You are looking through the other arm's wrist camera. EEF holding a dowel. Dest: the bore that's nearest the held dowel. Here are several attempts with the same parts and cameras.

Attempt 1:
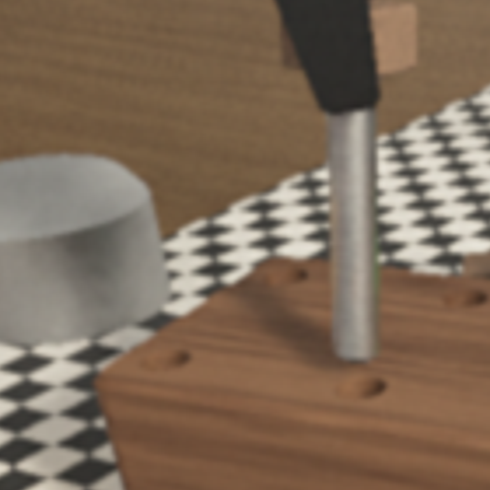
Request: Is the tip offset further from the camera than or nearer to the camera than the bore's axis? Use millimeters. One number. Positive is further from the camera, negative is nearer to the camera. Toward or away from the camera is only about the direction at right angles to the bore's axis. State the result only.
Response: 1.8
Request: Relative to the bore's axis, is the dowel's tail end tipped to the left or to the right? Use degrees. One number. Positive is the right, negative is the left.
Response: 8

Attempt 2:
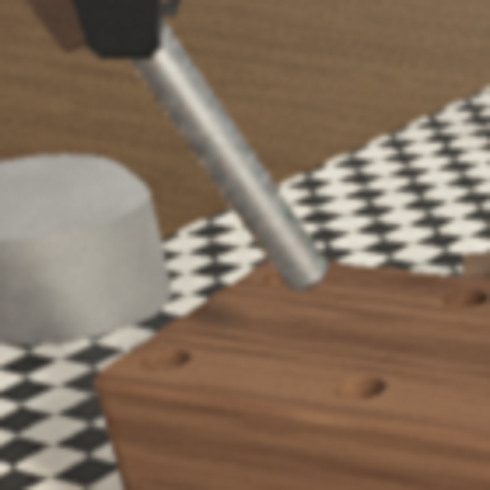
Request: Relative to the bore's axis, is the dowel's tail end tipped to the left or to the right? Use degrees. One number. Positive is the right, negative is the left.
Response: -23

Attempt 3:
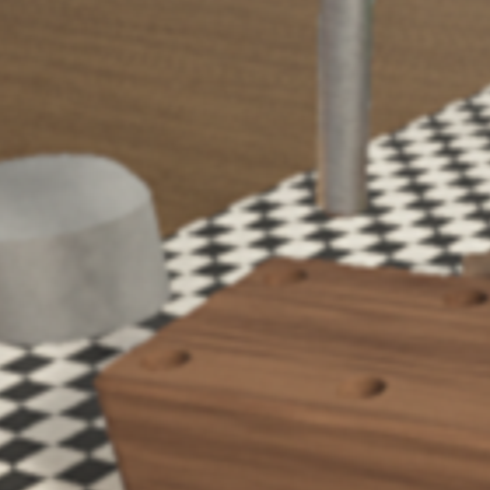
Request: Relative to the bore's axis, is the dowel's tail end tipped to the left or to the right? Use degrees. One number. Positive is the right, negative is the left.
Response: 10

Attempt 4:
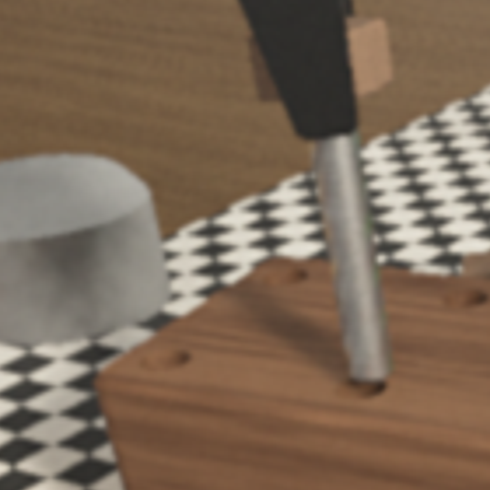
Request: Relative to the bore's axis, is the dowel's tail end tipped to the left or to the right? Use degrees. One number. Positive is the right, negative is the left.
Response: 0

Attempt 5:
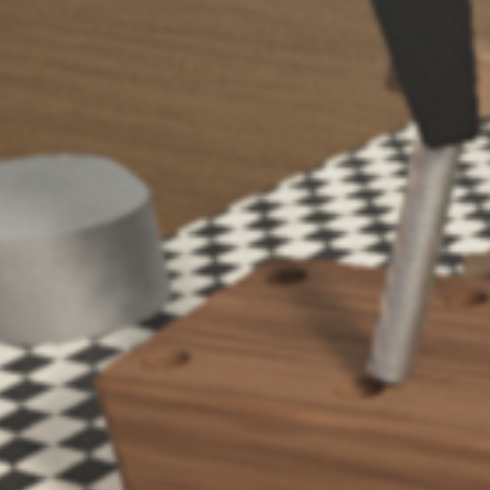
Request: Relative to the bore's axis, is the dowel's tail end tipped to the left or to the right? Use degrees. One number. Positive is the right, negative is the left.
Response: 19

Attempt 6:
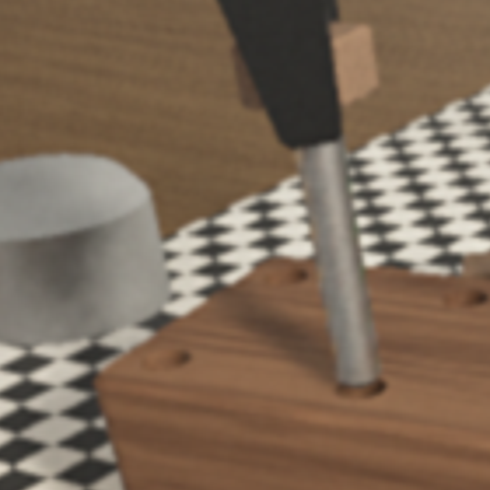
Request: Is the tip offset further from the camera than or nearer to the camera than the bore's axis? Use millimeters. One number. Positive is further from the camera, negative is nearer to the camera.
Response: 0.0
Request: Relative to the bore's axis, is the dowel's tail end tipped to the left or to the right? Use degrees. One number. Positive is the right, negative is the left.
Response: 0

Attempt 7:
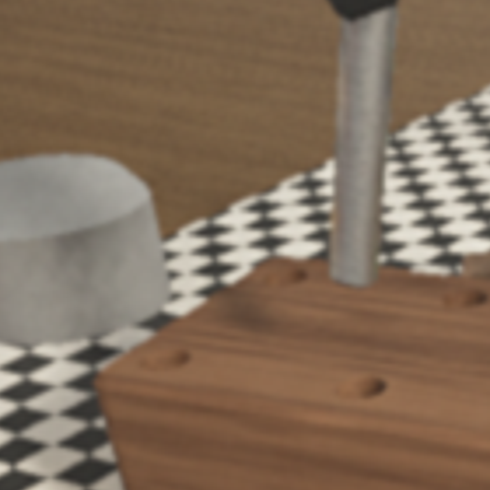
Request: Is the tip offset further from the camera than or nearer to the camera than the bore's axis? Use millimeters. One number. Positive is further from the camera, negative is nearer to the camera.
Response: -6.3
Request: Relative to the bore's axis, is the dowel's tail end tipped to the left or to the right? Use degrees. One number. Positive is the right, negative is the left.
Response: 12
